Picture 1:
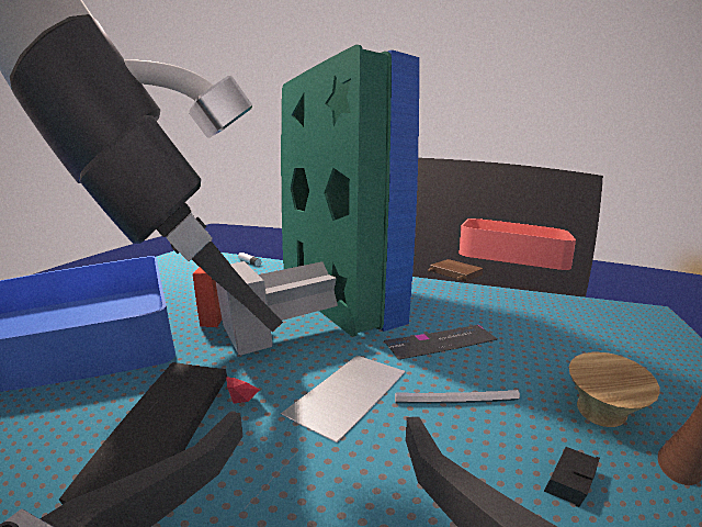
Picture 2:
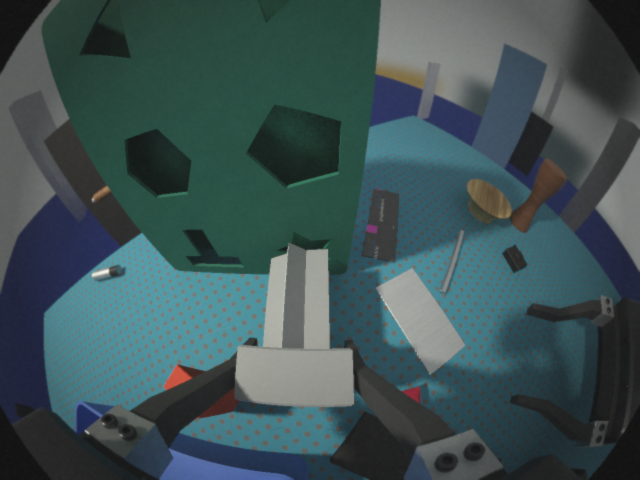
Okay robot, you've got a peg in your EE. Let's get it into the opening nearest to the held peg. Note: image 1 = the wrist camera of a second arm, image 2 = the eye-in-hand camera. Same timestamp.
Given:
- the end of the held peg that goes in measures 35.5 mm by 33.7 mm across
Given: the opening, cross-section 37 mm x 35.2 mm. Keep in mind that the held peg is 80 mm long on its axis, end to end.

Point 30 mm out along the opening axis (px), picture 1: [300, 293]

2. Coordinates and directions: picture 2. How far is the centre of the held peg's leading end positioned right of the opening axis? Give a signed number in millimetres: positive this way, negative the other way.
-2.5

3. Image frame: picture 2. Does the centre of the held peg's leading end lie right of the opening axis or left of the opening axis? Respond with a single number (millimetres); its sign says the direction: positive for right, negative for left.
-2.5
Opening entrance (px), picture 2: [306, 250]
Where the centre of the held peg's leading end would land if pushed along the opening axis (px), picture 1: [335, 284]
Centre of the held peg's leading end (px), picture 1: [327, 285]

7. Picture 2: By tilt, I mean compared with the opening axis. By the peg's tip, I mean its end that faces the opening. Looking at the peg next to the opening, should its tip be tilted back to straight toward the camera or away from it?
Its tip should be tilted back away from the camera.

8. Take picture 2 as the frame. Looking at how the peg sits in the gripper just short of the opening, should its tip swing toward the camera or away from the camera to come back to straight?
Its tip should swing 3° away from the camera.
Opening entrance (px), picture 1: [336, 286]
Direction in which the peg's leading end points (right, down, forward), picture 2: [0.00, -0.83, 0.56]
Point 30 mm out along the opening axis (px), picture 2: [304, 295]
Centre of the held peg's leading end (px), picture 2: [301, 258]
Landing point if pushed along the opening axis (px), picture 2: [302, 249]
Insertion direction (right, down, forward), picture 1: [0.85, -0.13, 0.51]
